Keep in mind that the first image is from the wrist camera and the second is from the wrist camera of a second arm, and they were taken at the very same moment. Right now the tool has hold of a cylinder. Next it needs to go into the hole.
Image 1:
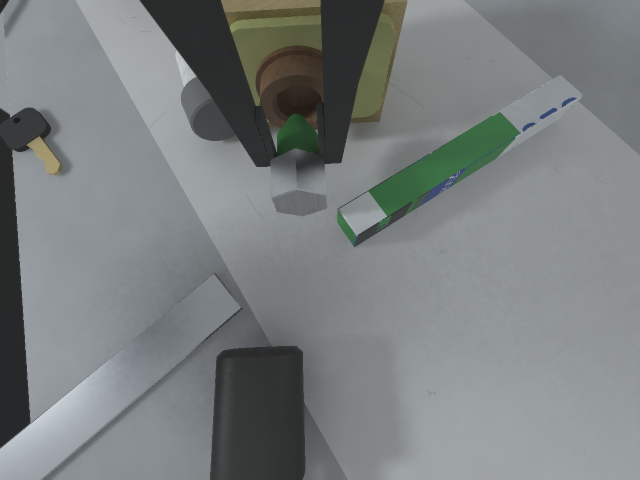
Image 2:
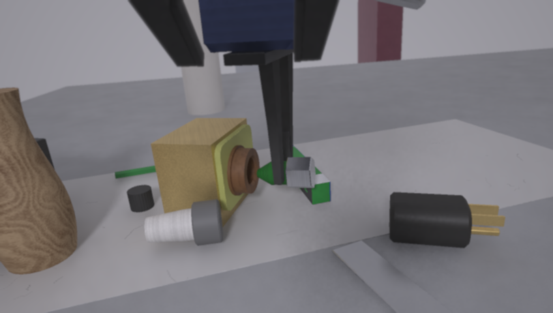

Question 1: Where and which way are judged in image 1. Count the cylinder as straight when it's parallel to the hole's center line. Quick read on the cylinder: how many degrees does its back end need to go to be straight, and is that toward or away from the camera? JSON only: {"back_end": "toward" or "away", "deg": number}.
{"back_end": "away", "deg": 3}
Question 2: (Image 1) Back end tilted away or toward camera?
toward
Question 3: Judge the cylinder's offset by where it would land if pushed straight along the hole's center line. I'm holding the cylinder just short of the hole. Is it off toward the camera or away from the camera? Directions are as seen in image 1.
It's off away from the camera.
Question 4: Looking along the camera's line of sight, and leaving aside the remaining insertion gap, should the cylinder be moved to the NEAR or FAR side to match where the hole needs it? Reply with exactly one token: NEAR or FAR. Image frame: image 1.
NEAR
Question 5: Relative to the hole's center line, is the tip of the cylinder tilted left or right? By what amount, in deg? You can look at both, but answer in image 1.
1° left
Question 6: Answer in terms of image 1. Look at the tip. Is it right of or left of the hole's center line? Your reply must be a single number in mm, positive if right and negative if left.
-1.3
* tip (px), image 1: x=296, y=118
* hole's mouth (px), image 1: x=299, y=107
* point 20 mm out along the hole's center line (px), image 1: x=300, y=148
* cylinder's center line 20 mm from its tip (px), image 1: x=298, y=158
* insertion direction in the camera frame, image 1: [-0.03, -0.96, 0.29]
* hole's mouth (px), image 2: x=252, y=170
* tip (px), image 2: x=257, y=173
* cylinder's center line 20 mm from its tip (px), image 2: x=284, y=173
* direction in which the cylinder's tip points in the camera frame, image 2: [-0.96, 0.03, 0.27]
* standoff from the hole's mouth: 4.7 mm
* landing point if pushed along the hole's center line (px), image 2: x=251, y=173
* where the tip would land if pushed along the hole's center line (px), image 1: x=296, y=109
